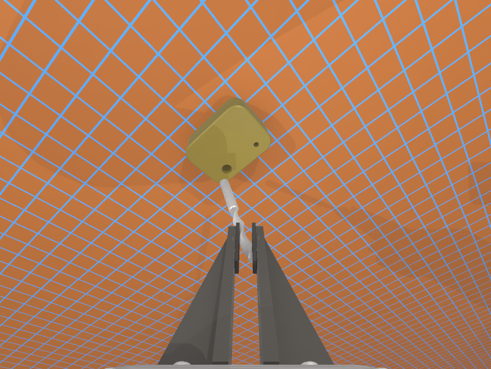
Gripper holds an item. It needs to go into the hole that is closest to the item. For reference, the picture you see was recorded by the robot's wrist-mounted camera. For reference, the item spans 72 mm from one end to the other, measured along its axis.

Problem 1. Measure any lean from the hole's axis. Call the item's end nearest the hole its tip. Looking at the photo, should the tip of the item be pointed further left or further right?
It should be pointed further right.

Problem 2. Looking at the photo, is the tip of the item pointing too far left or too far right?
It's pointing too far left.

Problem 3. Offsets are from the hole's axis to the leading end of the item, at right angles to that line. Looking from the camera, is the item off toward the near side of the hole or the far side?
Far side

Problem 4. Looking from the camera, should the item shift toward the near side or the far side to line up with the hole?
Near side

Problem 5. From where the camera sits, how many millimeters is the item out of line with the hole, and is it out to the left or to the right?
2.6 mm, to the left

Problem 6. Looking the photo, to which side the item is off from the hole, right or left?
Left
